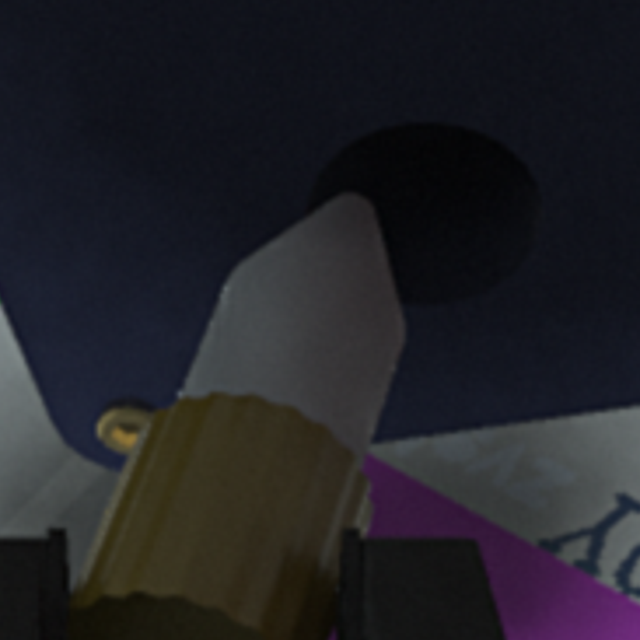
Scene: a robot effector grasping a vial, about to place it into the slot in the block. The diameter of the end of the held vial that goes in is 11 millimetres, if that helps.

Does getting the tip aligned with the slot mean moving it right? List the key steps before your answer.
Tip at (352, 211), slot at (424, 217)
Gap along the axis ≈ 1.9 mm
Pushed straight in, it lands at (353, 191)
Its miss has a component of 71.4 px left
Scale that way ≈ 16.22 px/mm
Offset = 71.4 / 16.22 = 4.4 mm
Answer: yes
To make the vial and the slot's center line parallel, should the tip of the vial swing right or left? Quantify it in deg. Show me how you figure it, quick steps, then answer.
Tip at (352, 211)
30 mm back along its center line: (221, 566)
If it were straight, that would be at (334, 578)
The difference has a component of 114.1 px left
At about 18.55 px/mm, that's 114.1 / 18.55 = 6.2 mm
Its tail end leans asin(6.2 / 30) = 12° that way, so its tip points right
Answer: 12 degrees left
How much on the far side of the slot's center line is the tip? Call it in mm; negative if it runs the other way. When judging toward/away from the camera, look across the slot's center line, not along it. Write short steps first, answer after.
Tip at (352, 211), slot at (424, 217)
Gap along the axis ≈ 1.9 mm
Pushed straight in, it lands at (353, 191)
Its miss has a component of 24.5 px to the near side
Scale that way ≈ 12.69 px/mm
Offset = 24.5 / 12.69 = 1.9 mm
Answer: -1.9
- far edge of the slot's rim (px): (419, 305)
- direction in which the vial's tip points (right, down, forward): [0.28, -0.76, 0.59]
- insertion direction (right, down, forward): [0.07, -0.78, 0.62]
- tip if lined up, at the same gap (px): (423, 237)
